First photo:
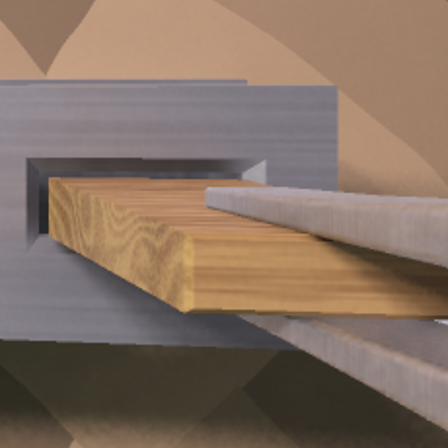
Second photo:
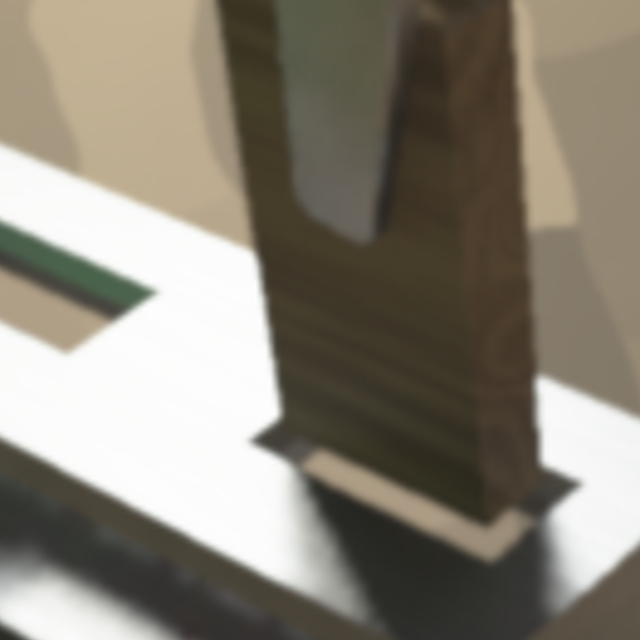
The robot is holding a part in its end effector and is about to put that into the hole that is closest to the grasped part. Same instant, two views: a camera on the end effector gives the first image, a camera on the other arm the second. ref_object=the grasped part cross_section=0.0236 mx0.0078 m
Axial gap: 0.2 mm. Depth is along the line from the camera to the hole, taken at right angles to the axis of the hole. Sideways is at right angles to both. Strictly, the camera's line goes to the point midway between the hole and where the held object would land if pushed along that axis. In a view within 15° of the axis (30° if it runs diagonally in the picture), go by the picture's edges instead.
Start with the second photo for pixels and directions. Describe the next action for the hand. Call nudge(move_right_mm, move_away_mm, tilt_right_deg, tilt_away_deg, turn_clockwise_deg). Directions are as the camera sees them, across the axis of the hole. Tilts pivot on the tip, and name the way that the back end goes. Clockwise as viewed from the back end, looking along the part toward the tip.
nudge(0.0, 0.0, 0, 0, 0)
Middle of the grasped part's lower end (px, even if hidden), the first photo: [144, 207]
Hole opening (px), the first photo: [144, 207]
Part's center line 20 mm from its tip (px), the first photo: [207, 231]
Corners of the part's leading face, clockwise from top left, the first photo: [52, 181], [239, 183], [239, 234], [52, 231]
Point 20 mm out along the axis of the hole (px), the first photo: [205, 230]
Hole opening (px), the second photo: [411, 462]
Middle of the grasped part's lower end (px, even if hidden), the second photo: [410, 460]
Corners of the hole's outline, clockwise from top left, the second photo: [273, 438], [339, 388], [554, 486], [489, 542]
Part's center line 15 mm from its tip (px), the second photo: [395, 318]
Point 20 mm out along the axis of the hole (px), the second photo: [389, 269]
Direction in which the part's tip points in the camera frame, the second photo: [0.08, 0.75, 0.65]
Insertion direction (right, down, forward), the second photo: [0.08, 0.76, 0.65]
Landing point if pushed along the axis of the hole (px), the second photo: [410, 462]
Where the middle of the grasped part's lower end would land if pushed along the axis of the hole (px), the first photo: [144, 207]
